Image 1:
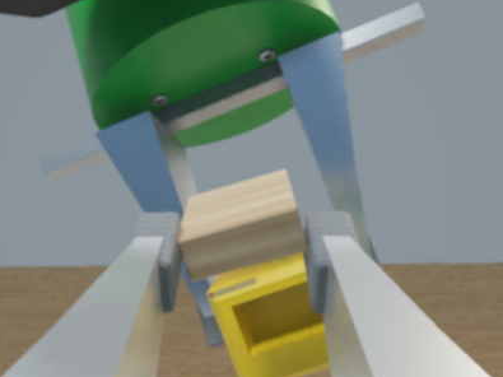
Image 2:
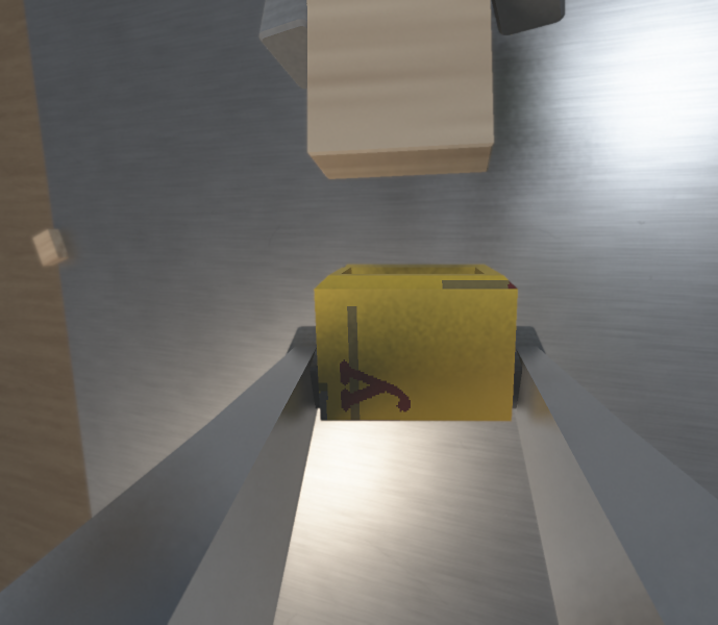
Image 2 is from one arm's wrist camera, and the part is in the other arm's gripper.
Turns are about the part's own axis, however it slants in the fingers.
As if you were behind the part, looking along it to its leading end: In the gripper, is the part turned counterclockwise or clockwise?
Counterclockwise
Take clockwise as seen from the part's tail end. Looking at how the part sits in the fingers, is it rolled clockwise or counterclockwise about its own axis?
Counterclockwise
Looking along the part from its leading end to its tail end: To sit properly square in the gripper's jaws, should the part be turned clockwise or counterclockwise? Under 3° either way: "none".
Counterclockwise
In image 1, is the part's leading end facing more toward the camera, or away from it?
Away
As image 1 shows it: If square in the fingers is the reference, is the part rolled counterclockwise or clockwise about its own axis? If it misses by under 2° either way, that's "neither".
Counterclockwise
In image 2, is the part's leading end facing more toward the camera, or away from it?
Toward
